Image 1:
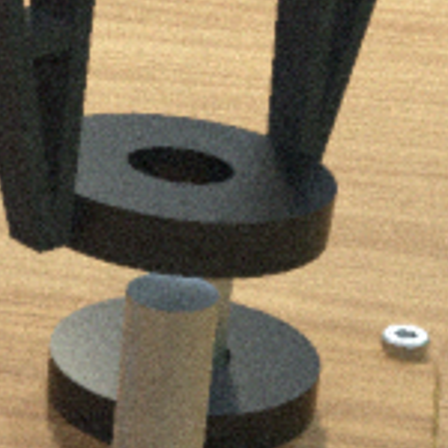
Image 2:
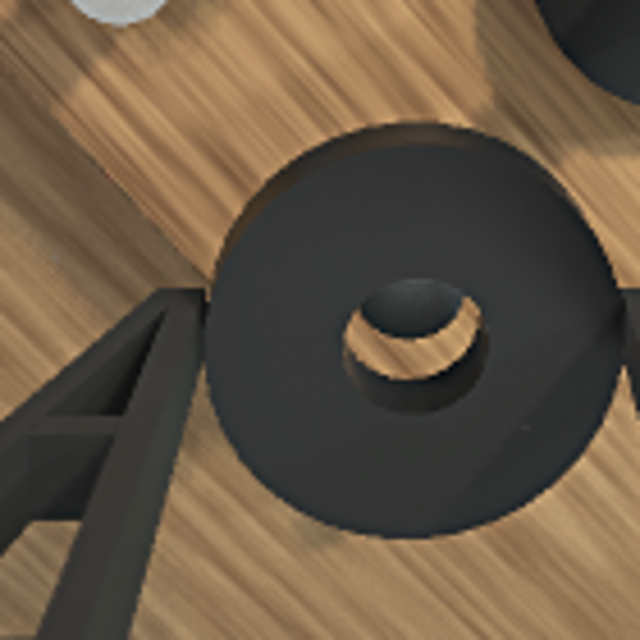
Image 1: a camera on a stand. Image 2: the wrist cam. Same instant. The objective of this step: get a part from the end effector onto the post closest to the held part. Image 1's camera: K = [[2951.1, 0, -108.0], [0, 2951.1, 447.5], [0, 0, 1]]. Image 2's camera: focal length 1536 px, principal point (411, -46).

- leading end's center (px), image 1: (172, 220)
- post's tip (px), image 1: (172, 292)
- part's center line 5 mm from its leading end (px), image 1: (178, 181)
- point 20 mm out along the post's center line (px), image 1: (187, 138)
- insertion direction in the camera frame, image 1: [-0.04, 0.88, 0.48]
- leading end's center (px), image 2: (410, 313)
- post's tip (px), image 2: (409, 287)
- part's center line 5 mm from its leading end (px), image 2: (414, 337)
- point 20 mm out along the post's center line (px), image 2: (408, 382)
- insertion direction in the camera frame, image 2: [0.00, -0.20, 0.98]
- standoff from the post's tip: 9.0 mm
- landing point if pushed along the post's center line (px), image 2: (410, 274)
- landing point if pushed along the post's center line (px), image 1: (165, 288)
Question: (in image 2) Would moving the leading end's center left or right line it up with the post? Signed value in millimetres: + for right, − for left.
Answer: -0.1
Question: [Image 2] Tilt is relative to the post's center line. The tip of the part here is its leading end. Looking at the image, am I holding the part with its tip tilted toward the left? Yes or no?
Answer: Yes
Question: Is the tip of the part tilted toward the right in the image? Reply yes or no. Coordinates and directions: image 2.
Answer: no
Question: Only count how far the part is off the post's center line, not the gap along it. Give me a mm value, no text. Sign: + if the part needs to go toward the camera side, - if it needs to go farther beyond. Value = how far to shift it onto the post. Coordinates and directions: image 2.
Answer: -1.3
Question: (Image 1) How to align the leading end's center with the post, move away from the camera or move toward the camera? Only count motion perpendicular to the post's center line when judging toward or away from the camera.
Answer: toward
